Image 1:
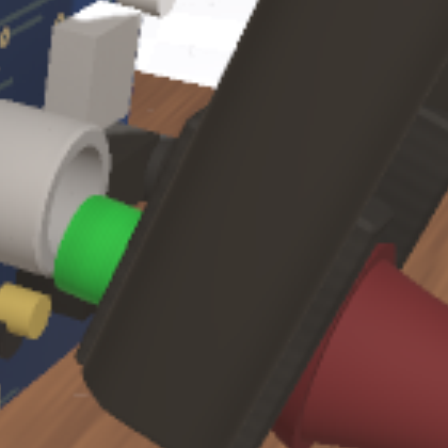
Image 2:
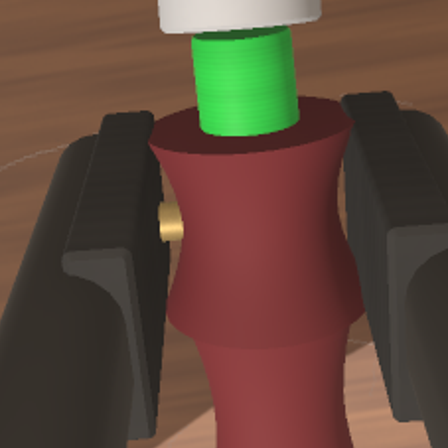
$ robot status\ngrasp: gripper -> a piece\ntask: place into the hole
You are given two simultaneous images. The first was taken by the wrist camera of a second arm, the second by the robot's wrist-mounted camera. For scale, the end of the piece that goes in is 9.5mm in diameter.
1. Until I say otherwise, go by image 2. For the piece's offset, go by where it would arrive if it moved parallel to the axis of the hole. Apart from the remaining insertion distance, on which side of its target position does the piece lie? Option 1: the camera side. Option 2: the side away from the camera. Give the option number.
2
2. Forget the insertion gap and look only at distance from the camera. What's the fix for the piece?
Move it toward the camera.
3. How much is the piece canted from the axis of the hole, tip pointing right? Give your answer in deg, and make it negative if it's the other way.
-1.0
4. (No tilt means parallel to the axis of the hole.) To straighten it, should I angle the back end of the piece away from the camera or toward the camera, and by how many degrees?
Toward the camera, 6.4 degrees
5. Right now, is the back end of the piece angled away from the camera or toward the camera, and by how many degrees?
Away from the camera, 6.4 degrees
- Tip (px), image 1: (77,240)
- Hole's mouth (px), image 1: (75,202)
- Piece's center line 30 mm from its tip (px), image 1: (381,366)
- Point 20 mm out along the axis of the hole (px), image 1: (280,262)
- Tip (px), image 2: (240,31)
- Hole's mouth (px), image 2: (241,25)
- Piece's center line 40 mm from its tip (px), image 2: (280,420)
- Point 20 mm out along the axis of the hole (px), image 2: (259,245)
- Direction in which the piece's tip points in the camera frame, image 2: [-0.11, -0.98, -0.14]
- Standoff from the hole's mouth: 0.7 mm
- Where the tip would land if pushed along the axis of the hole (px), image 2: (239,24)
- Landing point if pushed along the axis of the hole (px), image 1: (70,238)
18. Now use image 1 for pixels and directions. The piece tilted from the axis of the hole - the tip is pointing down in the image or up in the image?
Up
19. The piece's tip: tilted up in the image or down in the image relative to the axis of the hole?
Up
